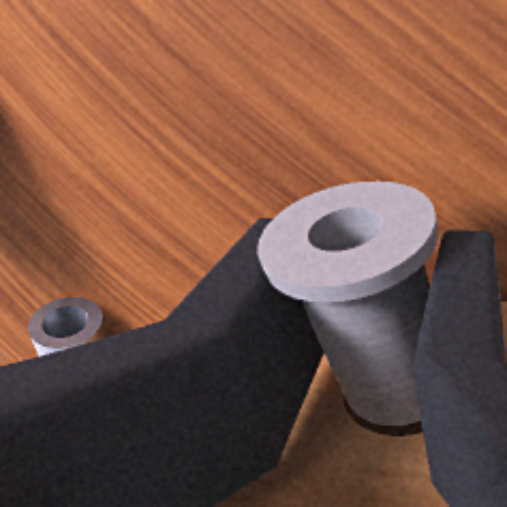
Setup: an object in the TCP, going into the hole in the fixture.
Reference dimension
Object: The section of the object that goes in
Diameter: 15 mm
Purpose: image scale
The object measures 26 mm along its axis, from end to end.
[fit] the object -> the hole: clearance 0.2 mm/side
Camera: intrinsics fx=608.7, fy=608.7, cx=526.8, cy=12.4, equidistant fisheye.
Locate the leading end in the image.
(400, 382)
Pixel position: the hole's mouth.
(400, 393)
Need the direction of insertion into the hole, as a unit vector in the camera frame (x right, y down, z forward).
[0.00, 0.98, 0.19]
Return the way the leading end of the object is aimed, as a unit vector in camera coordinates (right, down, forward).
[0.13, 0.96, 0.26]
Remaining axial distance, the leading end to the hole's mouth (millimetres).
2.2 mm
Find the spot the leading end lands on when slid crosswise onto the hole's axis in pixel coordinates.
(398, 382)
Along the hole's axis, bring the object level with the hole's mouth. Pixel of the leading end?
(402, 393)
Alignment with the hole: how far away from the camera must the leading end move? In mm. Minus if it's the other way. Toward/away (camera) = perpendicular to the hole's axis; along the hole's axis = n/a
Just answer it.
-0.1
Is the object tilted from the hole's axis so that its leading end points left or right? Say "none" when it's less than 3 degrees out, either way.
Right
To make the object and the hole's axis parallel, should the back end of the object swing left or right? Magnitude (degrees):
Right, 8 degrees
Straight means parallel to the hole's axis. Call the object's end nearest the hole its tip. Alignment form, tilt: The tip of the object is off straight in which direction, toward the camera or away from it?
The tip is off straight by 2° away from the camera.
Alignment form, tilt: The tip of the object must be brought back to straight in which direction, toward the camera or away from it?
The tip must be brought back 2° toward the camera.
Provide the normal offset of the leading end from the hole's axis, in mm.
0.2 mm
